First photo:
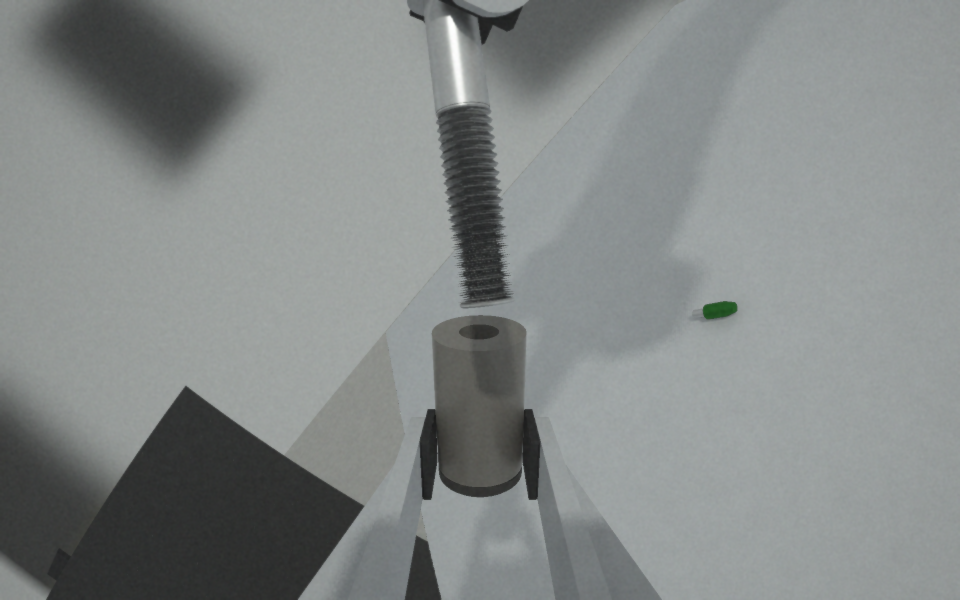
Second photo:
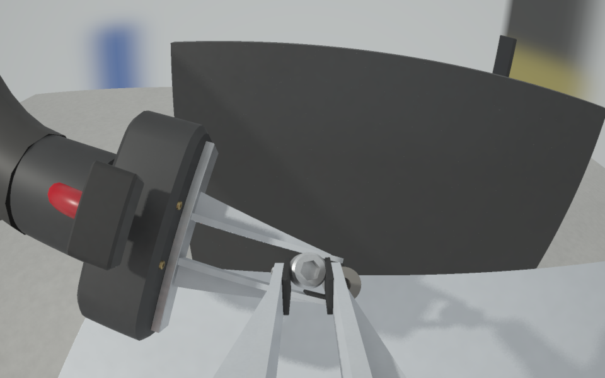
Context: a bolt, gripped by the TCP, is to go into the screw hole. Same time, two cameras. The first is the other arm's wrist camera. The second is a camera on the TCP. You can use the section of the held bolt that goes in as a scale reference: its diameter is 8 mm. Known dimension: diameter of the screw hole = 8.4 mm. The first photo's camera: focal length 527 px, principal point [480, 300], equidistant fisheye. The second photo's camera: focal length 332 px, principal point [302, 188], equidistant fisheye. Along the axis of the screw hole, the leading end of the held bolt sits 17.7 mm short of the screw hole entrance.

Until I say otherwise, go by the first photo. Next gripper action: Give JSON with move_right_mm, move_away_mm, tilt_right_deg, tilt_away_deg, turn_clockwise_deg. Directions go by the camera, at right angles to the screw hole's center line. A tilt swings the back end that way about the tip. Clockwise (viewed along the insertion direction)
{"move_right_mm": -1.4, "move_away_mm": 33.7, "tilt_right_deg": 7, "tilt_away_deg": -15, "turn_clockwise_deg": 0}
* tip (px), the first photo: [487, 304]
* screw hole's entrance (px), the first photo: [479, 331]
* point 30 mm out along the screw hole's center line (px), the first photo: [477, 187]
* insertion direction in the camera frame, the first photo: [0.01, 0.95, 0.32]
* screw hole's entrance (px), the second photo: [343, 285]
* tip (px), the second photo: [278, 272]
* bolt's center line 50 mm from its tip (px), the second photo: [308, 270]
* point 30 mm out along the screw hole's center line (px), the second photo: [350, 289]
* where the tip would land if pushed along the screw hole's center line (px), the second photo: [281, 271]
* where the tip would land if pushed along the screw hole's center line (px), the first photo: [487, 415]
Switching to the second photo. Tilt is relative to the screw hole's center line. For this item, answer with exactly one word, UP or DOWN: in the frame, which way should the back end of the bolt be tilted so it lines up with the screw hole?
DOWN
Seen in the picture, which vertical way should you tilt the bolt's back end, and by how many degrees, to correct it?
Down, 2.5°
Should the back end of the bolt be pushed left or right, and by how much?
Left, 16.5°
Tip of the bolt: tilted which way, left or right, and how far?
16.5° to the left
